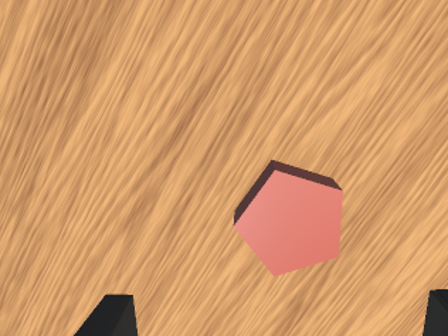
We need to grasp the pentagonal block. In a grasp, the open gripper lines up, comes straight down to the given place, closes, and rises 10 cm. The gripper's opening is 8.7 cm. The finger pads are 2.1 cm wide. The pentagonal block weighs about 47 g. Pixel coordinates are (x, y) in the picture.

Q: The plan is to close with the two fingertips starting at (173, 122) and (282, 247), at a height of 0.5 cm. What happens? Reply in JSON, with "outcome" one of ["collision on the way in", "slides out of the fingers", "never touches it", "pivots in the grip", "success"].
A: {"outcome": "collision on the way in"}
